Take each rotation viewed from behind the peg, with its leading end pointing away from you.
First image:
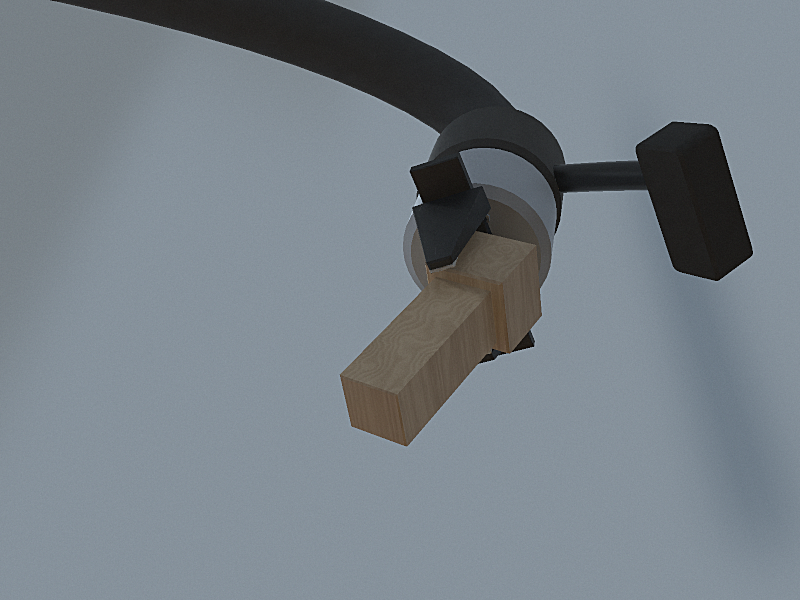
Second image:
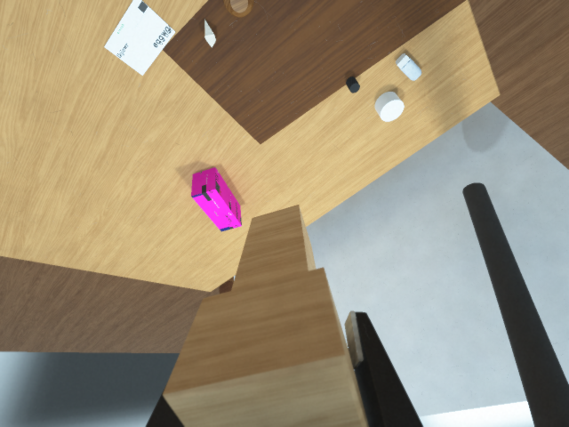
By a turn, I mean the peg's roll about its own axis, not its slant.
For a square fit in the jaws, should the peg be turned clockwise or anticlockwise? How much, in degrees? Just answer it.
Clockwise, 17°

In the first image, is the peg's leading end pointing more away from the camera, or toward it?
Toward
